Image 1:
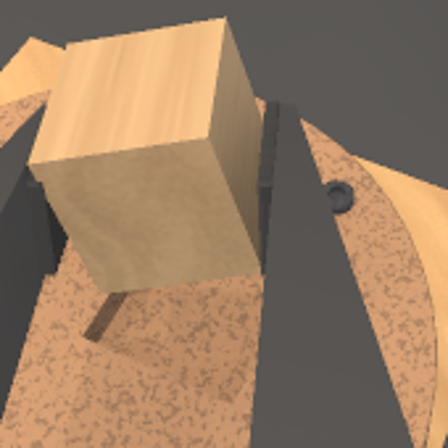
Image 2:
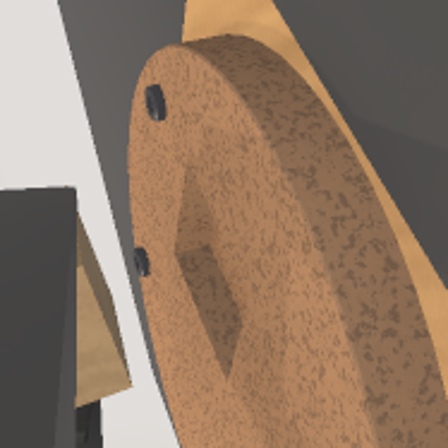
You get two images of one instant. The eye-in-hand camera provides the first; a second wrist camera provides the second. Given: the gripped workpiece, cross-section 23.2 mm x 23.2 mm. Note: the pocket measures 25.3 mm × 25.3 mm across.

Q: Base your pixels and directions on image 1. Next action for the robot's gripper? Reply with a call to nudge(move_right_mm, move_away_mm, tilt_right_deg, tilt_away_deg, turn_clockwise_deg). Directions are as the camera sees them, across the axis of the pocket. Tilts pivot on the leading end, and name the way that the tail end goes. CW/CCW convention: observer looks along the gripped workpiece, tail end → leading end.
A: nudge(-1.2, -3.7, 10, -12, 24)
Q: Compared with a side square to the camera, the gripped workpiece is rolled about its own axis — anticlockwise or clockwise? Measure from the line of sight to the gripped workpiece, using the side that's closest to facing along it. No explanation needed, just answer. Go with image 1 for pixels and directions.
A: clockwise
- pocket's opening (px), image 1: (197, 298)
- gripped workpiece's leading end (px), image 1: (191, 218)
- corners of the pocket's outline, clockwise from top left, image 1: (167, 205), (306, 261), (231, 405), (81, 336)
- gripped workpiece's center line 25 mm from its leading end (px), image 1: (135, 93)
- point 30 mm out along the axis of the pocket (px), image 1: (177, 187)
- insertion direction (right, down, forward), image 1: [0.00, 0.69, 0.73]
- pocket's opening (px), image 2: (207, 272)
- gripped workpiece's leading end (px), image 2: (99, 283)
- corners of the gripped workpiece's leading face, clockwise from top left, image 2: (67, 184), (112, 297), (132, 387), (82, 265)
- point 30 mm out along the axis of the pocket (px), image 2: (15, 321)
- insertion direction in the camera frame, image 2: [0.94, -0.21, 0.27]
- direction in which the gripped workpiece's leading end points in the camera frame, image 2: [0.94, -0.33, 0.03]
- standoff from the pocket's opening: 16.3 mm
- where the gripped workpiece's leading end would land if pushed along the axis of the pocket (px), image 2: (198, 258)
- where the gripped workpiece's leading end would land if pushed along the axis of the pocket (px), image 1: (201, 275)
